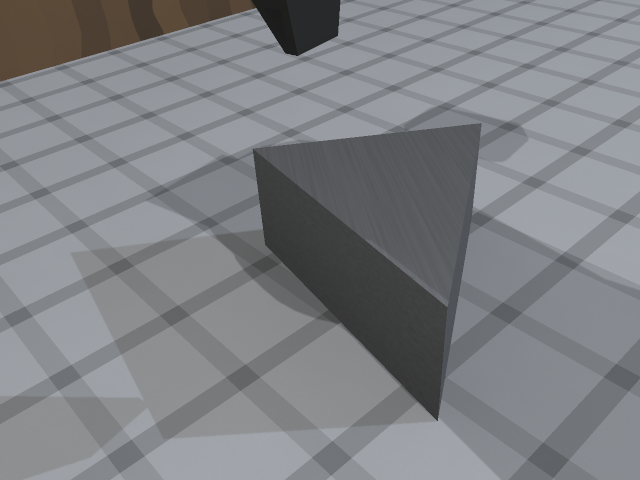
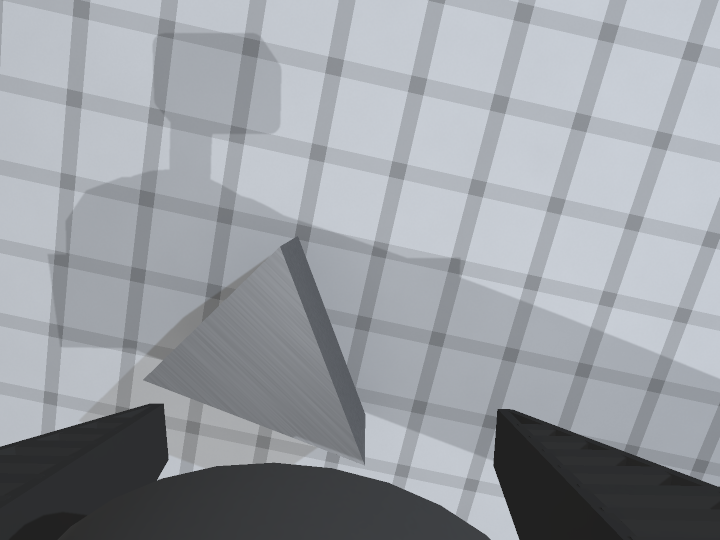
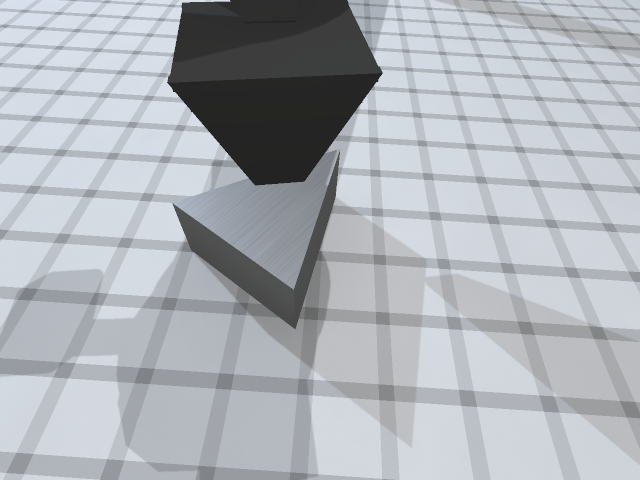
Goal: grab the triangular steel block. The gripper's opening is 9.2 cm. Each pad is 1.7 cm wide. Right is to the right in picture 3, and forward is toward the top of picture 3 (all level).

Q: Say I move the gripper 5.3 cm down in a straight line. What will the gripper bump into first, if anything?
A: The triangular steel block
